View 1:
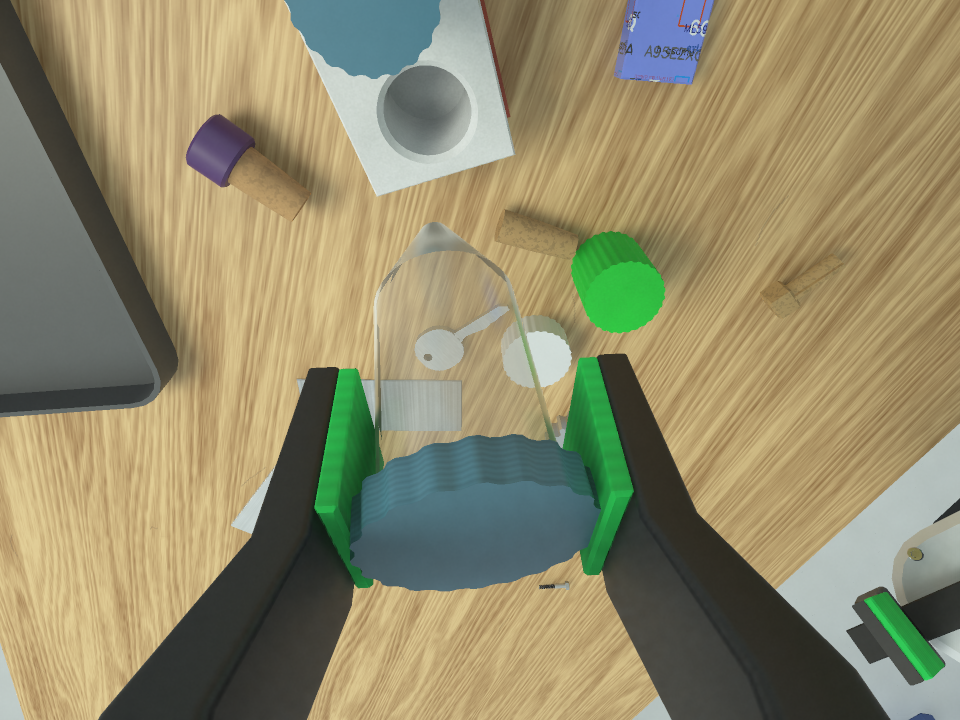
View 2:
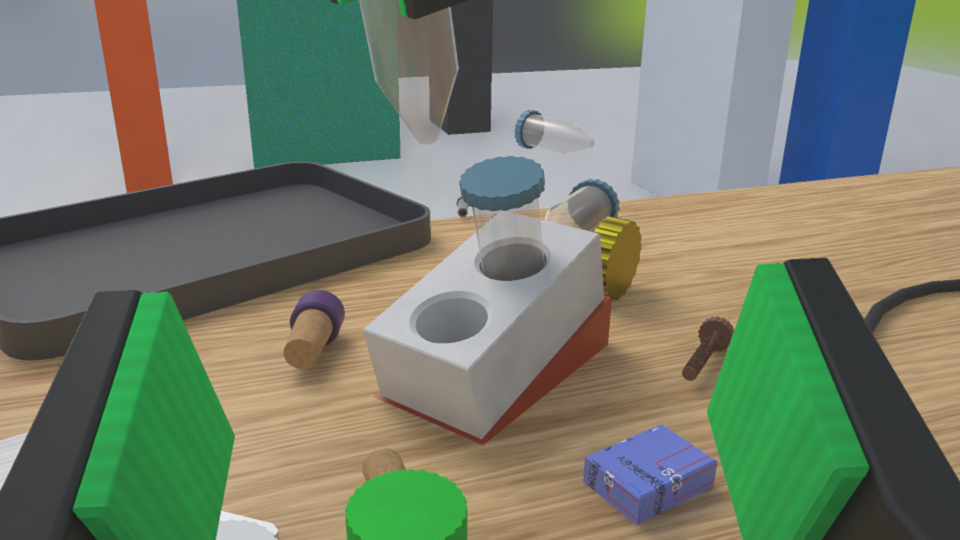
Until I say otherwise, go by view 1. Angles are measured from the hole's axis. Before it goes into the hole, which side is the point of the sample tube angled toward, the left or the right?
It's angled toward the left.
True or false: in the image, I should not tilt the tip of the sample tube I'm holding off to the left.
True
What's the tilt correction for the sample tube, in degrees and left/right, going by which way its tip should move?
3° right
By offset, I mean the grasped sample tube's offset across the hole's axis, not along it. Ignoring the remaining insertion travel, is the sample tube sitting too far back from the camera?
No.
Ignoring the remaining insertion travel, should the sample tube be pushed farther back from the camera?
Yes.
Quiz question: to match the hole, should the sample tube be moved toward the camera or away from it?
Away from it
